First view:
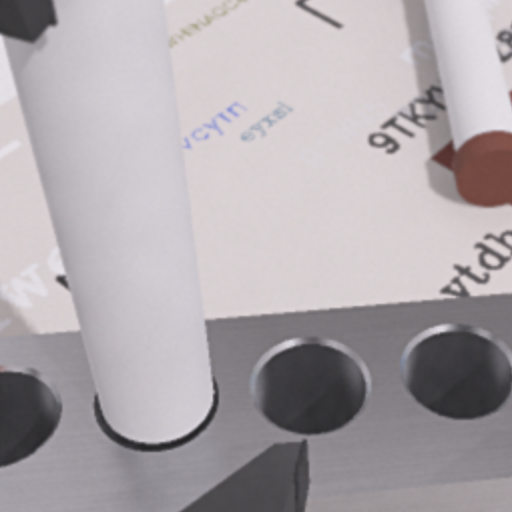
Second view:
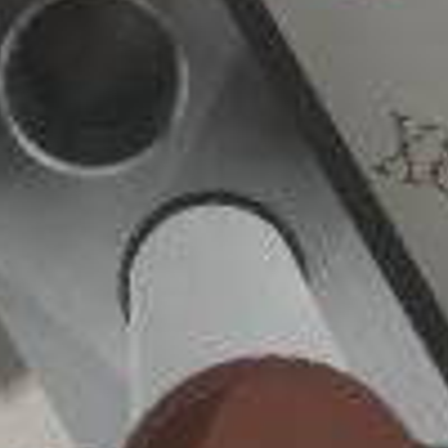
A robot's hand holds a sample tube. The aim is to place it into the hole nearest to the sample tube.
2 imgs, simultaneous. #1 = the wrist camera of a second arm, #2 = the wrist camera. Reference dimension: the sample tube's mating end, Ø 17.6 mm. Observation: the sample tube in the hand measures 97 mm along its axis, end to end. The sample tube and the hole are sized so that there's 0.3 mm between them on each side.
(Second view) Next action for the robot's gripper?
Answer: It's lined up and straight, so push it straight in.
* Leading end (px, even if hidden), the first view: (158, 399)
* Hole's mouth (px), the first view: (156, 399)
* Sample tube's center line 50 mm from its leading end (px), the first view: (113, 170)
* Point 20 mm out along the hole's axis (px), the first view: (141, 321)
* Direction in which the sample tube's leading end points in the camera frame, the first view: [-0.04, 0.62, 0.78]
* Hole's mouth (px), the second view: (213, 284)
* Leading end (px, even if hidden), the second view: (213, 287)
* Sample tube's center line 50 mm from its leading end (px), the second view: (238, 388)
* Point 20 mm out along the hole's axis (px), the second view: (222, 319)
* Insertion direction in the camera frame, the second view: [-0.01, -0.14, 0.99]
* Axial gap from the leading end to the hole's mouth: 0.2 mm
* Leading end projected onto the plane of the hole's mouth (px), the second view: (213, 287)
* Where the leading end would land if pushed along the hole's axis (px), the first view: (158, 400)
